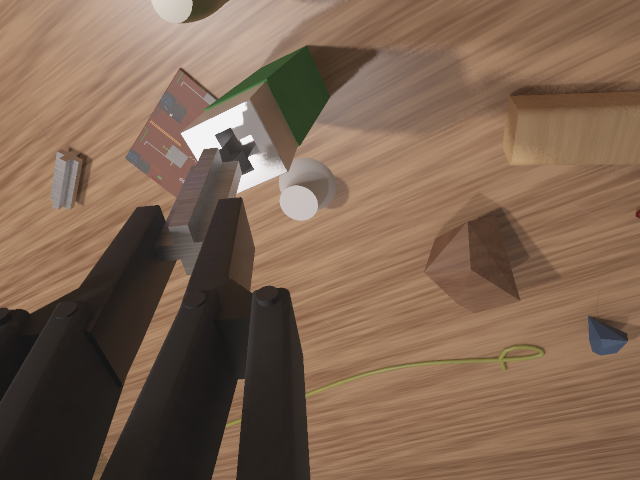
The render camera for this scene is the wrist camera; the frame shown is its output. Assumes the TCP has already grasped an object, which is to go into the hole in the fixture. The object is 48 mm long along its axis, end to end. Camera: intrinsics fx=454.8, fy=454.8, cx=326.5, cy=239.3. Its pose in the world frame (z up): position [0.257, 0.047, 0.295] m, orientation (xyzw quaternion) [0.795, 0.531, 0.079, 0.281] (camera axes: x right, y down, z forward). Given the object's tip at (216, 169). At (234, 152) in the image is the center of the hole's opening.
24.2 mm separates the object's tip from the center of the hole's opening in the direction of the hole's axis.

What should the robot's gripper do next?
Swing the object's tail end 4° to the left and 7° toward the top of the picture, pivoting on its tip. Twist it 19° anticlockwise, as seen from its tail end. Move the object 2 mm toward the bottom of the picture. Then slide it straight in.

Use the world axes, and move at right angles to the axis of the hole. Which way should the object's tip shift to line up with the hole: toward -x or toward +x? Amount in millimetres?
+x, 2 mm

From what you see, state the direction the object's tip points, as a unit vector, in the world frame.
[-0.15, -0.14, -0.98]

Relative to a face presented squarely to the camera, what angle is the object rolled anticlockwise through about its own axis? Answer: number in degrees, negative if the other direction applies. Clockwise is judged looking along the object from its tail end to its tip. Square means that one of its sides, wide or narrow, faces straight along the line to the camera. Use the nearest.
+31

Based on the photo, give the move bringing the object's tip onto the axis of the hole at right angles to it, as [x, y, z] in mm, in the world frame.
[1.8, 0.0, 0.0]

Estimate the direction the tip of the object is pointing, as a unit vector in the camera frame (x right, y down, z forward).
[-0.02, -0.60, 0.80]

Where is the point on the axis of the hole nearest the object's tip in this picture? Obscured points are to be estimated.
(219, 174)

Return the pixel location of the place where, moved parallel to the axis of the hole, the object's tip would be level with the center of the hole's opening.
(232, 148)

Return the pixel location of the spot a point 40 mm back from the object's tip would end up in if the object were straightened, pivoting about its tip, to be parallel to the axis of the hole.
(179, 219)
